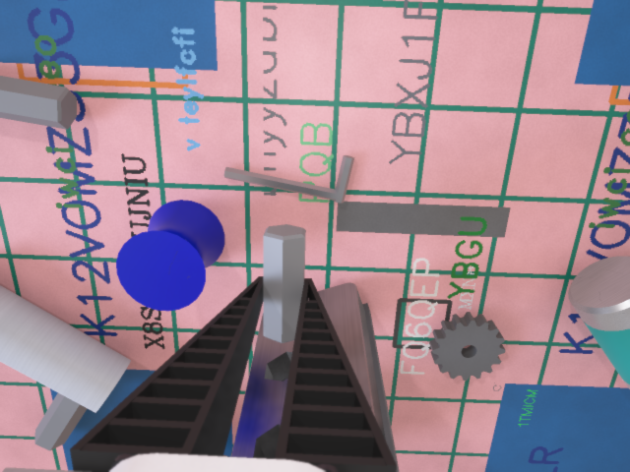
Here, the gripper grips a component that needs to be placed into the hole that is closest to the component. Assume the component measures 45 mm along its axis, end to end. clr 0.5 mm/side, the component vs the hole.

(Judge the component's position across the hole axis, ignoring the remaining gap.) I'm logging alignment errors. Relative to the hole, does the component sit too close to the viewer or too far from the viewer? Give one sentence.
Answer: It sits too far from the viewer.
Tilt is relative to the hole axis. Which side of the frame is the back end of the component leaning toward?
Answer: Right
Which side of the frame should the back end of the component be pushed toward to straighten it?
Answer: Left
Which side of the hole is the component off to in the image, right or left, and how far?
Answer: Right, 4.8 mm
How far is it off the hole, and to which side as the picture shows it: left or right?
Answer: 4.8 mm to the right
